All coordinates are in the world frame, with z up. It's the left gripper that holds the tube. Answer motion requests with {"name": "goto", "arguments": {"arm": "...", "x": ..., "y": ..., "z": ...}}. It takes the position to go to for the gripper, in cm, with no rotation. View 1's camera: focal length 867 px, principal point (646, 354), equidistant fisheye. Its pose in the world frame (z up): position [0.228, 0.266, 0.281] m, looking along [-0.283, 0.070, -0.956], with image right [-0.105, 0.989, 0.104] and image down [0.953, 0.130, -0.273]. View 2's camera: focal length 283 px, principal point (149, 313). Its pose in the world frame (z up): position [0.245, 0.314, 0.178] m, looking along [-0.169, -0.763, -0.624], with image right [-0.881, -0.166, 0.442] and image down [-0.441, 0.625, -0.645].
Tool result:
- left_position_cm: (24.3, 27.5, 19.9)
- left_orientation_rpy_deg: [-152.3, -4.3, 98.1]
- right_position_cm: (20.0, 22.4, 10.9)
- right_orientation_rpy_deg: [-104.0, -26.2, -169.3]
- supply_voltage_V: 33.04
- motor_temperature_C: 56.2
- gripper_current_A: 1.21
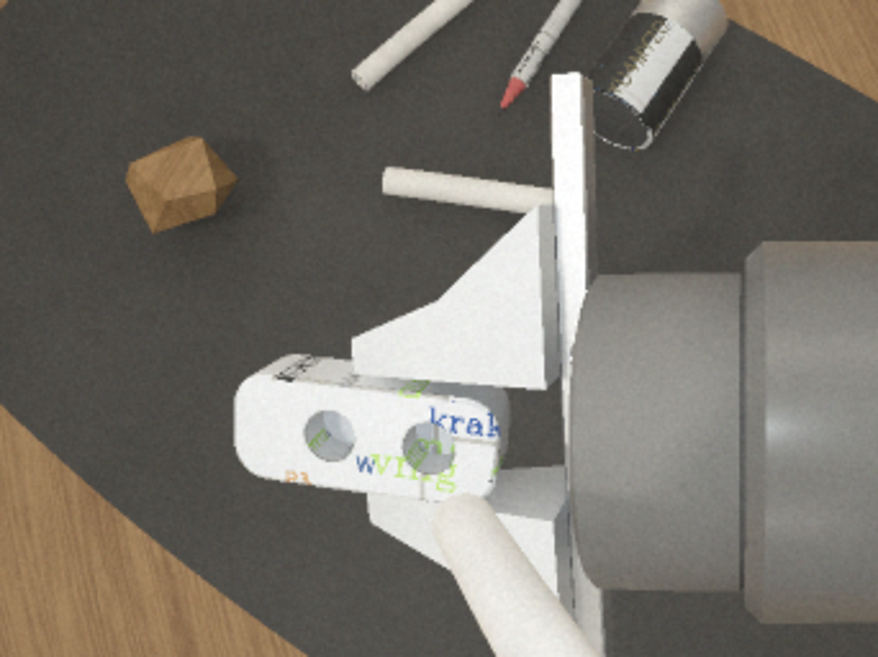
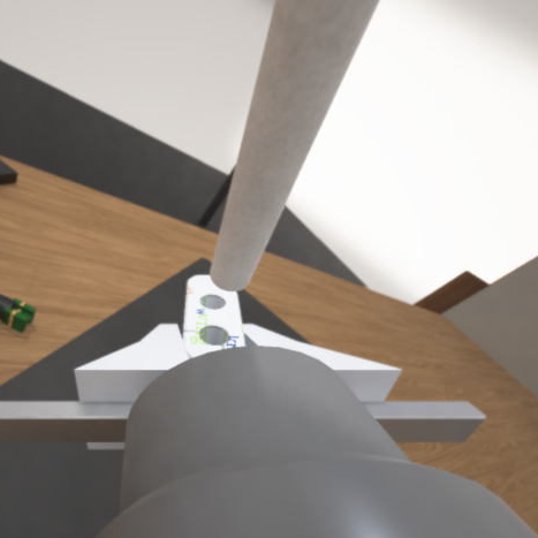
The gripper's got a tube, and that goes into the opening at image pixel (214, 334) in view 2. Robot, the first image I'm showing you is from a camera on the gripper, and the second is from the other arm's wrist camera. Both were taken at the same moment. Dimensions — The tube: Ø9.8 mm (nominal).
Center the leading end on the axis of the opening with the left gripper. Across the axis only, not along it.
{"name": "goto", "arguments": {"arm": "left", "x": 24.3, "y": 26.3, "z": 19.9}}
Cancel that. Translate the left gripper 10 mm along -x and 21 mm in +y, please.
{"name": "goto", "arguments": {"arm": "left", "x": 23.3, "y": 29.6, "z": 19.9}}
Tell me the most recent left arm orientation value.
[-152.3, -4.3, 98.1]
